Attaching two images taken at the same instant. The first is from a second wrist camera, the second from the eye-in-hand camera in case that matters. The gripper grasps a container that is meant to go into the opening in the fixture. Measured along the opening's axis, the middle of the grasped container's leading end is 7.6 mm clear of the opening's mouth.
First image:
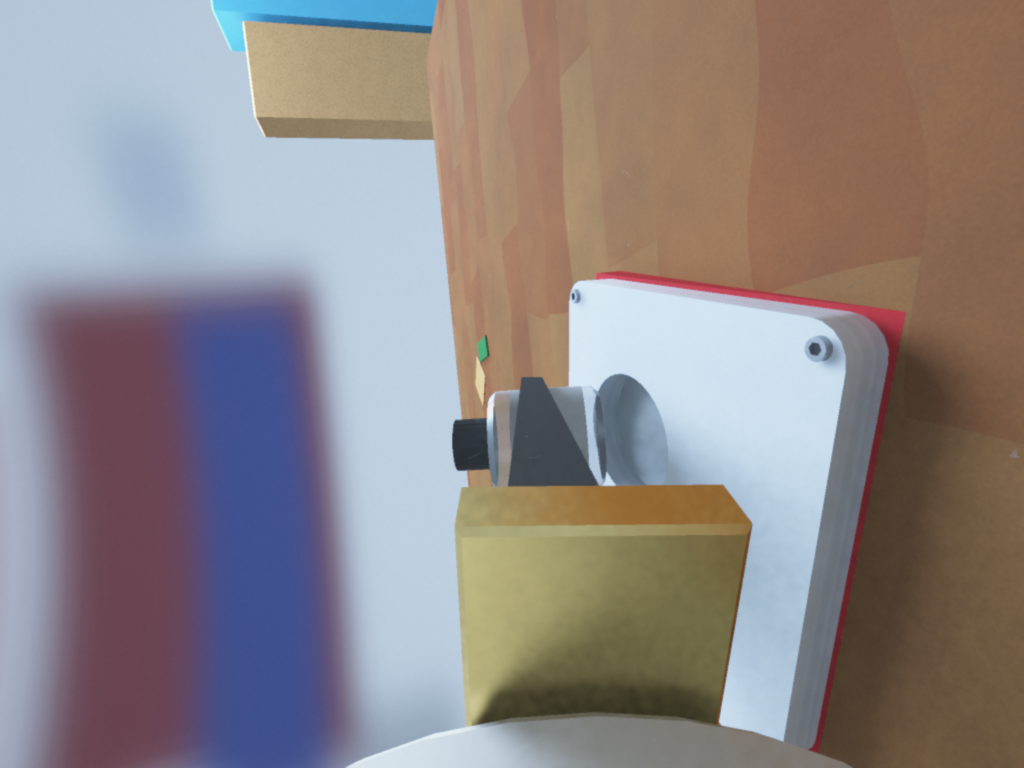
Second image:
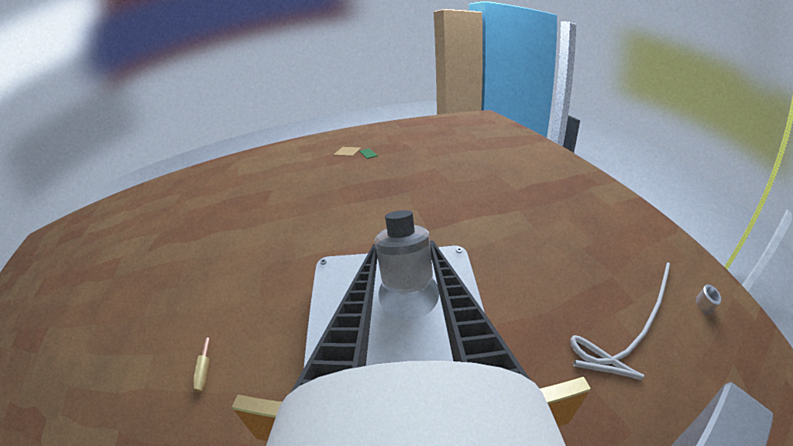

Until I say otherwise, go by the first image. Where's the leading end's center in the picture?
(600, 437)
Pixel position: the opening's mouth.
(626, 436)
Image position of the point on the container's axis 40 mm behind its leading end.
(477, 444)
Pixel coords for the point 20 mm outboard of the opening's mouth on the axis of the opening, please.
(571, 447)
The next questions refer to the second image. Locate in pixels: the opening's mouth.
(408, 292)
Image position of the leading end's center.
(407, 282)
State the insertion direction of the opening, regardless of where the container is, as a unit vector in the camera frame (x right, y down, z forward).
[0.06, 0.74, 0.67]
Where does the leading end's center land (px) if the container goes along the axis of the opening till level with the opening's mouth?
(408, 288)
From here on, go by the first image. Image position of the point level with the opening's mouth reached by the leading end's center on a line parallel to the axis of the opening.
(620, 432)
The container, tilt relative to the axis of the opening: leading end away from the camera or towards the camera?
towards
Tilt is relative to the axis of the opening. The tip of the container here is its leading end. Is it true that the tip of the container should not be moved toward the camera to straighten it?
Yes
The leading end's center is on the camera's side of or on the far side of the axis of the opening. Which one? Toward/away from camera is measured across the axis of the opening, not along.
far side
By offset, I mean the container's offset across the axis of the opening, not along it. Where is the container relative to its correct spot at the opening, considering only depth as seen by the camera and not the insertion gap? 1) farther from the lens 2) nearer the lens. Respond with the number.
1
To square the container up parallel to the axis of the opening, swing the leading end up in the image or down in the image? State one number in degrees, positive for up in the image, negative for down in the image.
8.3
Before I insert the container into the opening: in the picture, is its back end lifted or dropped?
Lifted
